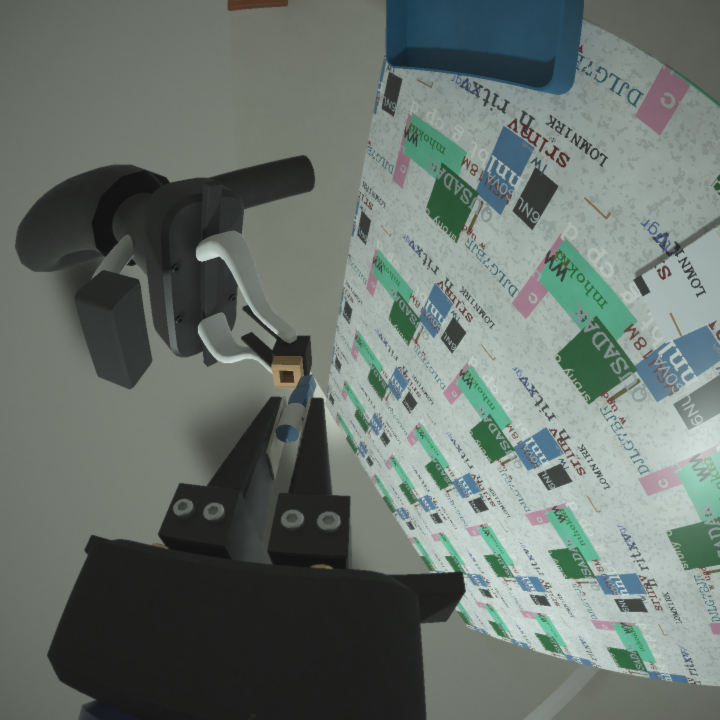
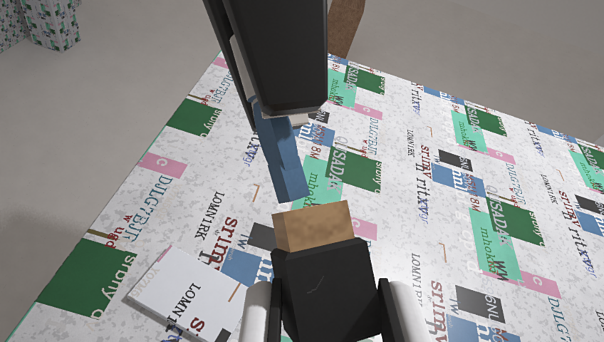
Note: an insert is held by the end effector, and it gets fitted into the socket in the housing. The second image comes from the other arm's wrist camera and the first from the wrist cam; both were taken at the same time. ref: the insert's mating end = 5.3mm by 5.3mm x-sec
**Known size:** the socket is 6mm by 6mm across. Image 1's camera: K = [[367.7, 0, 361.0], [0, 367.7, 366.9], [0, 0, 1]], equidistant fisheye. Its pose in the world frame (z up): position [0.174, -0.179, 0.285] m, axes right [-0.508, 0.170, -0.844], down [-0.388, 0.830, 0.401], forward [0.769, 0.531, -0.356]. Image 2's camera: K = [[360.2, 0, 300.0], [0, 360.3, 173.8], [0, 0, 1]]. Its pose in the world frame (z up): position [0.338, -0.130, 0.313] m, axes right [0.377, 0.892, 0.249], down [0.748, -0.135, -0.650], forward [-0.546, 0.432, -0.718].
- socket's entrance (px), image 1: [286, 376]
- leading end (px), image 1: [308, 380]
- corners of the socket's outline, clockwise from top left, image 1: [279, 370], [293, 371], [294, 382], [280, 382]
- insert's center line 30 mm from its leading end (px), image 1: [291, 421]
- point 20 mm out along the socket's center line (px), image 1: [277, 406]
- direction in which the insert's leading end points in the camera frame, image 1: [0.07, -0.44, 0.90]
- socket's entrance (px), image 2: [306, 207]
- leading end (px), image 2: [294, 199]
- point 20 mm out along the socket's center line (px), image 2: [287, 107]
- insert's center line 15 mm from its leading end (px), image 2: [275, 133]
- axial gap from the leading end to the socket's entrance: 0.21 cm
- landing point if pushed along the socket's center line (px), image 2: [296, 209]
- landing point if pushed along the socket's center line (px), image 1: [309, 377]

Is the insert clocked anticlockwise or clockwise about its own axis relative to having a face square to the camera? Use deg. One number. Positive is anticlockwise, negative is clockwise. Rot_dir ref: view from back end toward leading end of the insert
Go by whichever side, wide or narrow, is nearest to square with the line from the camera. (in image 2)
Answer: 30.8

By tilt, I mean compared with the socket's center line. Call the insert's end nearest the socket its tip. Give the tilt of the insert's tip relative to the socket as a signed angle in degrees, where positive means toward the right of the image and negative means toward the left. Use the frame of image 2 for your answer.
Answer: +5.4°

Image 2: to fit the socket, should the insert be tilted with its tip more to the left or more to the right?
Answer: left

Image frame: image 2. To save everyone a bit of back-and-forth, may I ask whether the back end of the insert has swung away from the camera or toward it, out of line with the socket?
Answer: Toward

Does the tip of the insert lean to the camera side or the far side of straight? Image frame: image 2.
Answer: It leans to the far side, by 5.2°.

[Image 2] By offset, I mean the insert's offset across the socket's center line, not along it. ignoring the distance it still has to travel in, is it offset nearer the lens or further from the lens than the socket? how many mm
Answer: further from the lens, 9.5 mm

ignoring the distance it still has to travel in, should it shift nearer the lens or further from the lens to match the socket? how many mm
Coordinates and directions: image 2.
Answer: nearer the lens, 9.5 mm

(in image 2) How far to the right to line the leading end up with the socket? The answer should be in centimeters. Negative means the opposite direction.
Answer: 0.22

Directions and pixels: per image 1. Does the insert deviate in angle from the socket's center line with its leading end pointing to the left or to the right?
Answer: right
